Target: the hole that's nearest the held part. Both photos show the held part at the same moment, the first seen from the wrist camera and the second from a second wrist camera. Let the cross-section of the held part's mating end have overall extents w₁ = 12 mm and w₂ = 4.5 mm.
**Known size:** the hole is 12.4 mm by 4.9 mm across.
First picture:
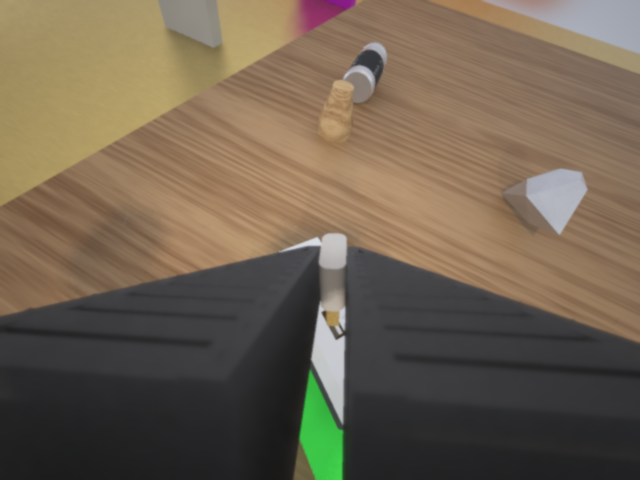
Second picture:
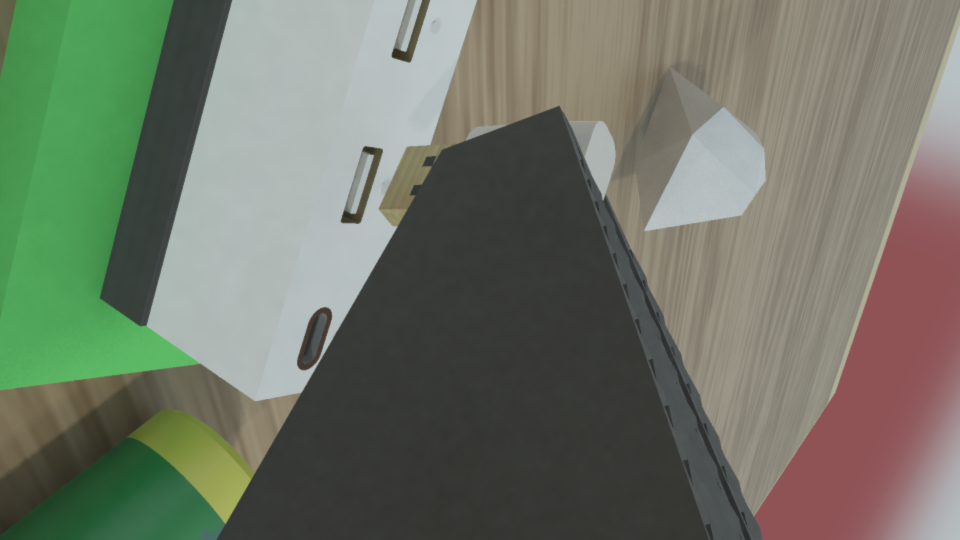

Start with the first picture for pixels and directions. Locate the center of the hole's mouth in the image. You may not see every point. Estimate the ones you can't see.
(333, 323)
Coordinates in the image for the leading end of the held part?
(333, 312)
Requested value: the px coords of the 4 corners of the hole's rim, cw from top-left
(320, 312), (331, 307), (346, 334), (335, 340)
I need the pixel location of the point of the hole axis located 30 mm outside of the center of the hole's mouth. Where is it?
(351, 296)
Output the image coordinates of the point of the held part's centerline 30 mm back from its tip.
(333, 253)
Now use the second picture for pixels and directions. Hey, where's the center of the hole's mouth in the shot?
(362, 185)
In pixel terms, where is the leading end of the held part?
(399, 186)
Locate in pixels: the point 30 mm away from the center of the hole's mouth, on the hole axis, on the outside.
(519, 260)
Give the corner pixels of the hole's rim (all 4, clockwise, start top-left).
(363, 145), (384, 148), (360, 223), (339, 223)
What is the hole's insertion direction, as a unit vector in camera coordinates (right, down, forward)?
[-0.78, -0.39, 0.49]
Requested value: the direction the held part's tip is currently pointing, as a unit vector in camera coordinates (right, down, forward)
[-0.85, -0.03, 0.53]
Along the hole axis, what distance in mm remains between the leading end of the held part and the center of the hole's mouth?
6.7 mm
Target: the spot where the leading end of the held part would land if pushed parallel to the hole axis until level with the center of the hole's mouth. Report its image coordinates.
(366, 171)
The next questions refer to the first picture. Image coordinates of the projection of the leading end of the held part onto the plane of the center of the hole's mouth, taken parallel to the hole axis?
(330, 317)
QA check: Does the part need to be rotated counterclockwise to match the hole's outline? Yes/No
Yes
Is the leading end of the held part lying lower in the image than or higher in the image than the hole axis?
higher
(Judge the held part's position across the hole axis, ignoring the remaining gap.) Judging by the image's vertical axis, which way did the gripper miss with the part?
Up
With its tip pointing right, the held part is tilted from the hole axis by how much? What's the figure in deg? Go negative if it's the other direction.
10
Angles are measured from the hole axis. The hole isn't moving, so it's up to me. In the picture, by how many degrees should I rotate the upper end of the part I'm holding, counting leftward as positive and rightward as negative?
-10°
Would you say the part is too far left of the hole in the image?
Yes
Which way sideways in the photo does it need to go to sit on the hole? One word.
right
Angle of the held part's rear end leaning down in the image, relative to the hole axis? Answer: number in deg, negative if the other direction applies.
-19
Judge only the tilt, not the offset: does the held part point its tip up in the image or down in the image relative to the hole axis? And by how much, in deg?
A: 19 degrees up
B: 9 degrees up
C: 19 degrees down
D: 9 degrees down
C
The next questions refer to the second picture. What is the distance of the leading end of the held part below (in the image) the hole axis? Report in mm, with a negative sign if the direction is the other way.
-2.3
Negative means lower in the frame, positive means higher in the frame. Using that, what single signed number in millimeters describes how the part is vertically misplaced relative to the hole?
+2.3 mm
